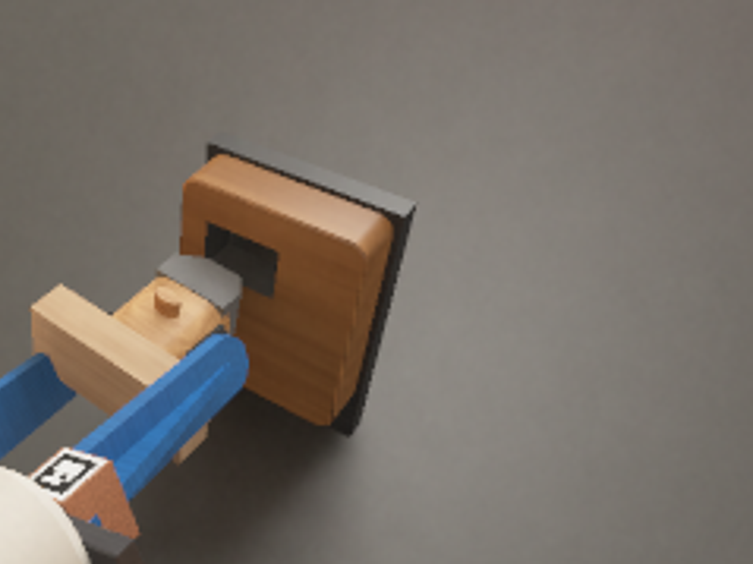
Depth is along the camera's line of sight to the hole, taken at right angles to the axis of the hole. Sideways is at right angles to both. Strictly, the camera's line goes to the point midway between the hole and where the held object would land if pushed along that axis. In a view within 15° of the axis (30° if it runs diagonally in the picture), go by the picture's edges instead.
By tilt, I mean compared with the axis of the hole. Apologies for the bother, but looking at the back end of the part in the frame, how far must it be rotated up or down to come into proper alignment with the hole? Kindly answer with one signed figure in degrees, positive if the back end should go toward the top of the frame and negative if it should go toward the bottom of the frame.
-2°
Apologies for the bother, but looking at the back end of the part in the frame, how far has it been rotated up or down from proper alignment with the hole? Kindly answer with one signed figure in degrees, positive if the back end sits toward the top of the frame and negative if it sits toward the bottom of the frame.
+2°
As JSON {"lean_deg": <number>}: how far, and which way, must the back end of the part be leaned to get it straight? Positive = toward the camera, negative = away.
{"lean_deg": 3}
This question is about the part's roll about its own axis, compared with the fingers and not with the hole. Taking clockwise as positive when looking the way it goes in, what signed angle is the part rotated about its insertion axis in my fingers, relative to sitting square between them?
29°
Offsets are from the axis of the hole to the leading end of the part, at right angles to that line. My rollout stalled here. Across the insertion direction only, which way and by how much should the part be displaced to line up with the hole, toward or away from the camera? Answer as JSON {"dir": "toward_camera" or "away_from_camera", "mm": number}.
{"dir": "toward_camera", "mm": 7}
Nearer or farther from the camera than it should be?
farther
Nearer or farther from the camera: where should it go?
nearer
